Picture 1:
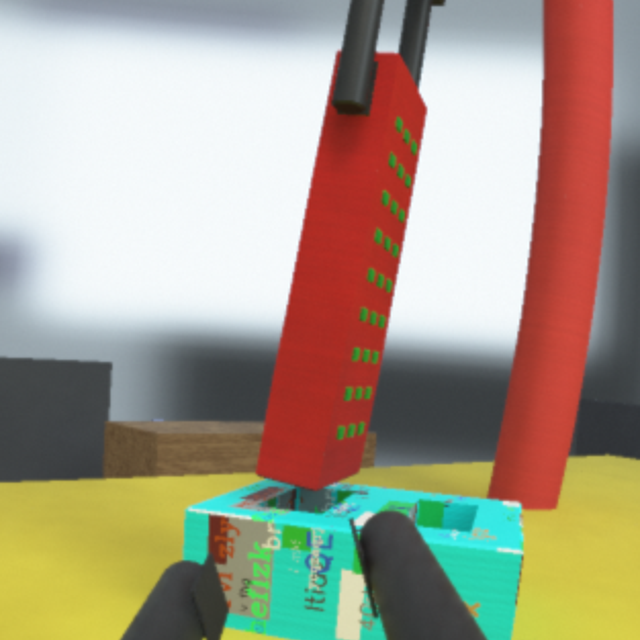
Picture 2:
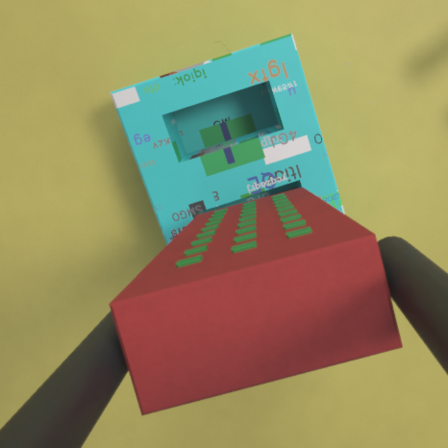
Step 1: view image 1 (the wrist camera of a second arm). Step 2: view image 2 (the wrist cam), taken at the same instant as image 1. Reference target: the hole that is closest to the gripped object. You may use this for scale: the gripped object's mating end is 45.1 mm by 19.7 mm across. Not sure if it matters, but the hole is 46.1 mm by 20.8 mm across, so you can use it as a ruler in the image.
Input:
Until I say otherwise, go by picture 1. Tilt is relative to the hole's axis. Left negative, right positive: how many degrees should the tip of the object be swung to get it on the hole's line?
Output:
6.8°
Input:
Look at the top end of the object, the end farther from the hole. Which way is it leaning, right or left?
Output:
Right
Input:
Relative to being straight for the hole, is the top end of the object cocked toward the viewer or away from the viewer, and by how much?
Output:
Toward the viewer, 2.6°
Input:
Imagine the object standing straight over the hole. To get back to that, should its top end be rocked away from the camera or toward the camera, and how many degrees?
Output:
Away from the camera, 2.6 degrees.
